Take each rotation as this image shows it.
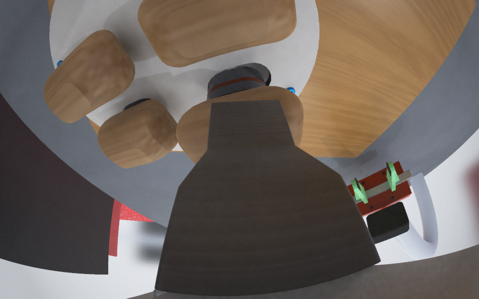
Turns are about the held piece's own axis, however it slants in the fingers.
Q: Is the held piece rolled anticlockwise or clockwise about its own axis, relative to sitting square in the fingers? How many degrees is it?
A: 13 deg anticlockwise
